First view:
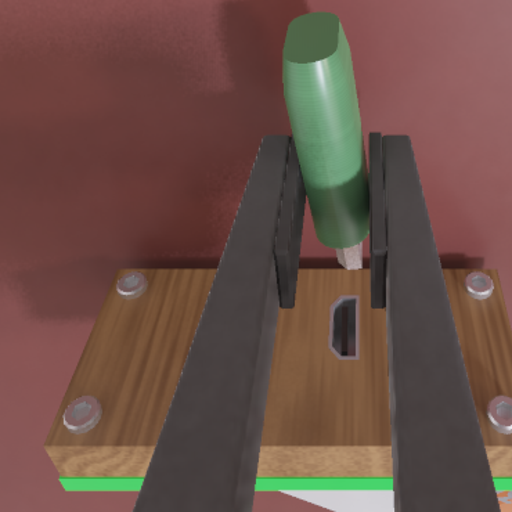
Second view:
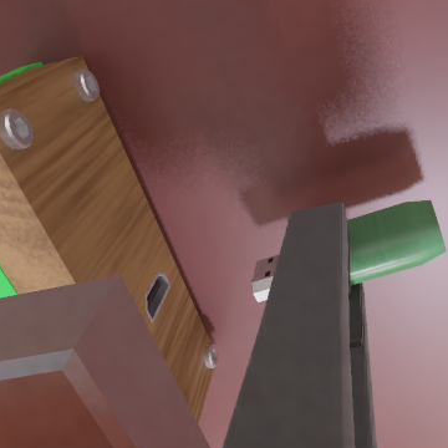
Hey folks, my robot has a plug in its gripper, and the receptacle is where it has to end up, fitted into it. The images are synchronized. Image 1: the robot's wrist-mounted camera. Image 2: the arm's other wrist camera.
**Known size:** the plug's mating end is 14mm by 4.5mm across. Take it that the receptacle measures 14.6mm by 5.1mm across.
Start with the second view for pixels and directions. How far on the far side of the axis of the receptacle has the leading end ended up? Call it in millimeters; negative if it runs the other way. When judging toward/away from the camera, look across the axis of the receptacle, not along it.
1.6
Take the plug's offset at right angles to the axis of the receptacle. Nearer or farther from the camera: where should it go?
nearer
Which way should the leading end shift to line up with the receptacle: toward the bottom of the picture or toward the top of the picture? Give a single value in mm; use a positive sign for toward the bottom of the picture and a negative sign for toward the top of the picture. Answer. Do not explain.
-0.9
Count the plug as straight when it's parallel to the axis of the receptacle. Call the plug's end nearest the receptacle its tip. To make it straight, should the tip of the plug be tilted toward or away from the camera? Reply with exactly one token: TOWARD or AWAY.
TOWARD
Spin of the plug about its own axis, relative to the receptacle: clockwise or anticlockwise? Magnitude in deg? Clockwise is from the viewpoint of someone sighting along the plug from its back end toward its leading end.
0°
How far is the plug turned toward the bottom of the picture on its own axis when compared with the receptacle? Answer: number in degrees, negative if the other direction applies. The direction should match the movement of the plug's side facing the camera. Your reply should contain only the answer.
0
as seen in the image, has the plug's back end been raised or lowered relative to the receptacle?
it's been raised.
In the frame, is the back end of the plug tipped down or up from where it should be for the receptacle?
up
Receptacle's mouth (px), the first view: [344, 325]
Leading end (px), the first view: [350, 242]
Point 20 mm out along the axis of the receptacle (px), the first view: [342, 265]
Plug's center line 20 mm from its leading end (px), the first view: [336, 165]
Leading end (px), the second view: [256, 278]
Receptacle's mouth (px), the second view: [157, 293]
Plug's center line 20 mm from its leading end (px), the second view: [332, 256]
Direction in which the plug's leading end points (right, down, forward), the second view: [-0.94, 0.28, 0.18]
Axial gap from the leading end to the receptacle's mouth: 25.8 mm
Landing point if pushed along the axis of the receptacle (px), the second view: [160, 296]
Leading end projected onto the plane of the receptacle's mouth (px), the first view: [351, 322]
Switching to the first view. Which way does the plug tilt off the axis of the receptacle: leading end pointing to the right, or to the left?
Right
